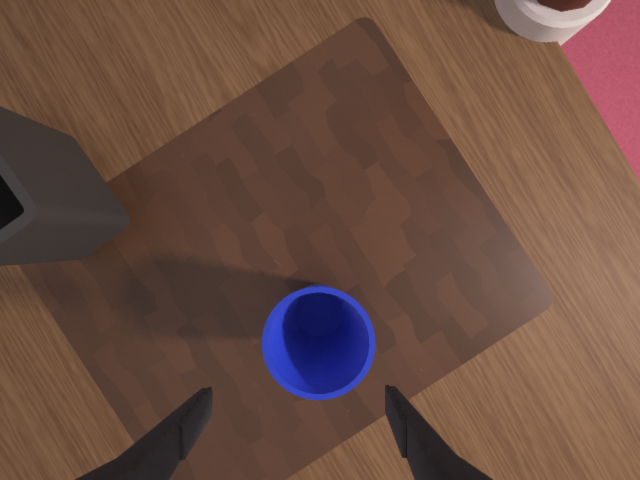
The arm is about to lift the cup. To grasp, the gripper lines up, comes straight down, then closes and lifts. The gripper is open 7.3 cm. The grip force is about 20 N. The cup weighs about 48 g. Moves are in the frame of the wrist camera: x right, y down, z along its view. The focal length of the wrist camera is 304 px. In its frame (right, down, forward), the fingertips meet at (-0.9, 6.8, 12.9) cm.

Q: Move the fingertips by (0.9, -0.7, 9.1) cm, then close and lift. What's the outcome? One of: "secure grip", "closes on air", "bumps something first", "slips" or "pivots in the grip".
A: secure grip

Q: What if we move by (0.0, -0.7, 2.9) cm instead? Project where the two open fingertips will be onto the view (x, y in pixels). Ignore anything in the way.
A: (232, 357) and (373, 355)

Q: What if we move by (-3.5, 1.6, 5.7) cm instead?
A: (188, 377) and (308, 375)

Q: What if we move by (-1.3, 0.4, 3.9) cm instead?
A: (214, 369) and (345, 368)
